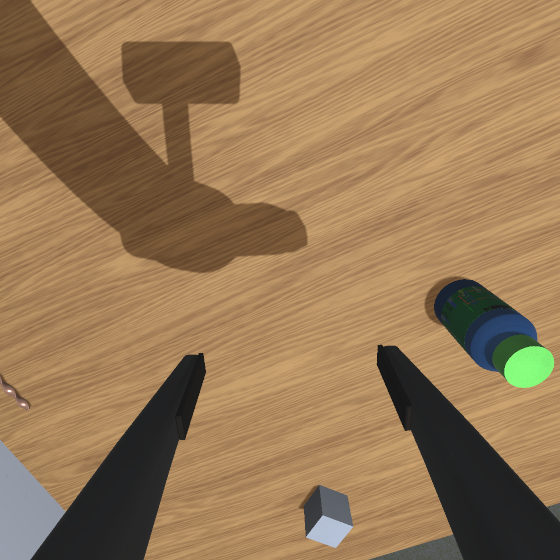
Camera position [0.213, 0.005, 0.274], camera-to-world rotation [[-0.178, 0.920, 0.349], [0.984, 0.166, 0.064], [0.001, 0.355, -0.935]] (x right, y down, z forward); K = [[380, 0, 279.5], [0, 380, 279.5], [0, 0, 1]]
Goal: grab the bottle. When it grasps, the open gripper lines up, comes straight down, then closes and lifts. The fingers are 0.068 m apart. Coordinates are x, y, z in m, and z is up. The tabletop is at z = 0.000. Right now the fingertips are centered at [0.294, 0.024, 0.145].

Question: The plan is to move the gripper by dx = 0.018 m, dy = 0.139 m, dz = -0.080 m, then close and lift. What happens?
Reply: It's held firmly, and lifts cleanly.

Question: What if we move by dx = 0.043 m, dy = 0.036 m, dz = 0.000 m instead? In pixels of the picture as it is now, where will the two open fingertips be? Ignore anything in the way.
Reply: [275, 455] and [429, 449]

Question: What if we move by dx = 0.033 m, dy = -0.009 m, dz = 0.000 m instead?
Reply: [175, 425] and [335, 418]
